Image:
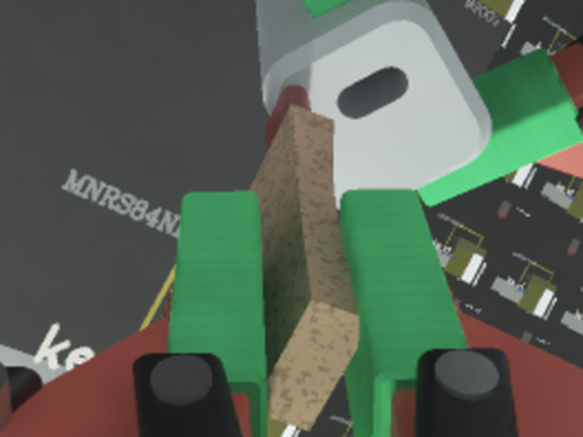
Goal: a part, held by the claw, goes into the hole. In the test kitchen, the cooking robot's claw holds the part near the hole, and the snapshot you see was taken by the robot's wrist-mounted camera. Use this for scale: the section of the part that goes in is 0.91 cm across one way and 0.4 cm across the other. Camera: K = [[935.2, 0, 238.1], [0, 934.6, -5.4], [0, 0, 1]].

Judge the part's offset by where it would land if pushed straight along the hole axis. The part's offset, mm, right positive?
-12.0 mm

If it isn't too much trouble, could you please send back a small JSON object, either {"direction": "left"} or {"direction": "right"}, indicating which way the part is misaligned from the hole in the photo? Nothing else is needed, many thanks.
{"direction": "left"}

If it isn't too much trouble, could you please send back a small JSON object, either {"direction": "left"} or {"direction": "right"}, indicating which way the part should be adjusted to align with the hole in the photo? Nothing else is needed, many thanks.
{"direction": "right"}

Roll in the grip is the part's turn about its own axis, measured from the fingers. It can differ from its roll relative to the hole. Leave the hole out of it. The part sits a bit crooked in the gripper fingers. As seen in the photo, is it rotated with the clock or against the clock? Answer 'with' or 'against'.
with

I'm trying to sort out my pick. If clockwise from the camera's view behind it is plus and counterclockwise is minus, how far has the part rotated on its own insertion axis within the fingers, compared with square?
24°

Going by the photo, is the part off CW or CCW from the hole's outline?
It's off 36° CCW.
